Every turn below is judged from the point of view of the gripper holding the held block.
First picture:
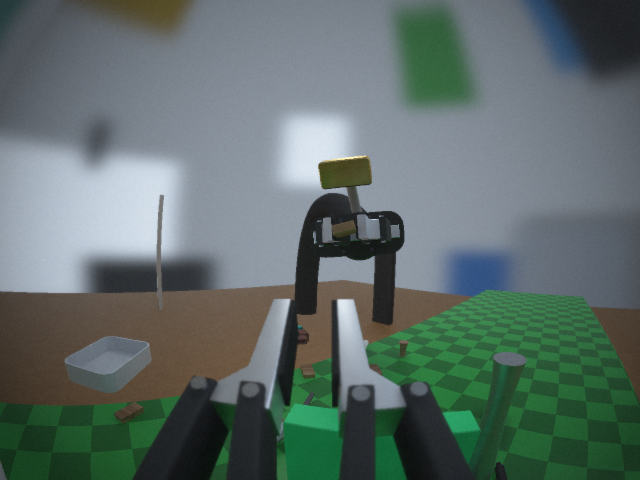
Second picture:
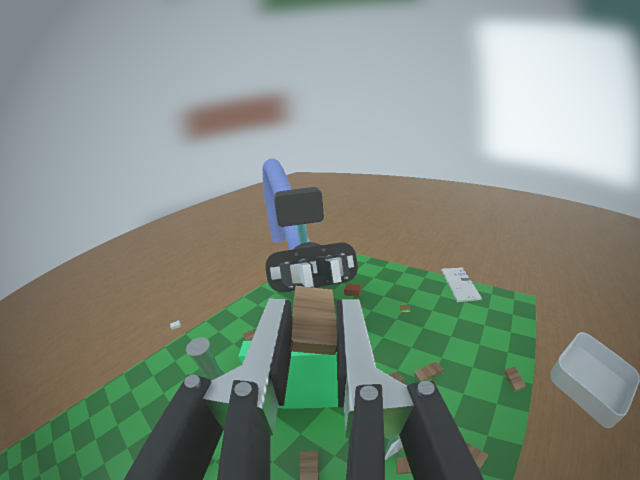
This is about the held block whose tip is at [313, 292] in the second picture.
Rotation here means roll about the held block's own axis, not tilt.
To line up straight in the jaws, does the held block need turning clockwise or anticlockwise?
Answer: anticlockwise
